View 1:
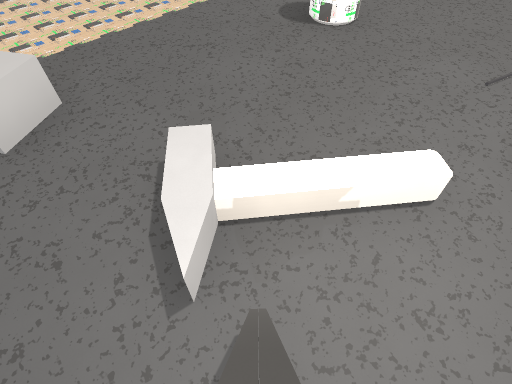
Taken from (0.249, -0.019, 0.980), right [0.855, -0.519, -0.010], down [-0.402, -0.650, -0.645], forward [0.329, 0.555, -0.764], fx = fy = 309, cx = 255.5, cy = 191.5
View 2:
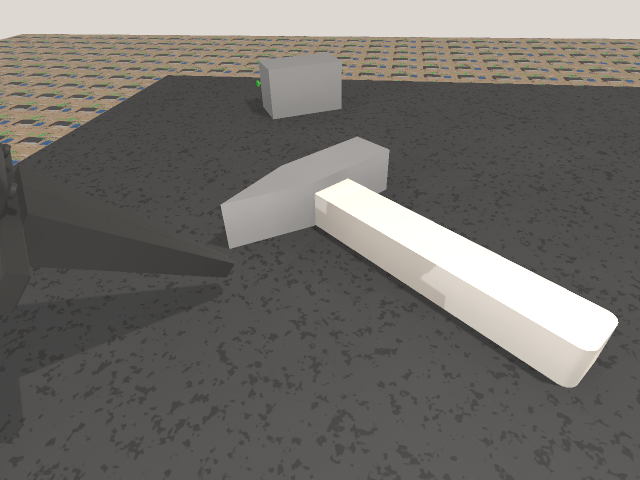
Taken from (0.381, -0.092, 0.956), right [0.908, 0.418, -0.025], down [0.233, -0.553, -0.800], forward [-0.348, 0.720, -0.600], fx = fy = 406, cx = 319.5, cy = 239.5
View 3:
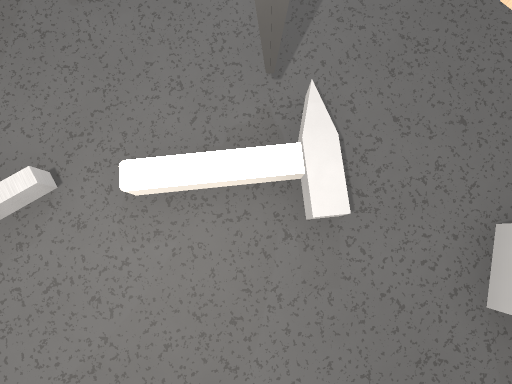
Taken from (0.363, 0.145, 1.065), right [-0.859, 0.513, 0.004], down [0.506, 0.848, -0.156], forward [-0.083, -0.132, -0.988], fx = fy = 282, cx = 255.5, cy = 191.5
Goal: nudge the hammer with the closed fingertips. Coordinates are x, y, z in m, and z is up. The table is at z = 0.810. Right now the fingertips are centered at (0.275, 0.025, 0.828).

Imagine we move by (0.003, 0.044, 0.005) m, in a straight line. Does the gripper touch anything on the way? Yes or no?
No

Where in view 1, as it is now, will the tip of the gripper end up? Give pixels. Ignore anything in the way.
(221, 240)

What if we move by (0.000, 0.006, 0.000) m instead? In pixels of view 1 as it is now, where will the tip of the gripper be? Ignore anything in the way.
(251, 303)
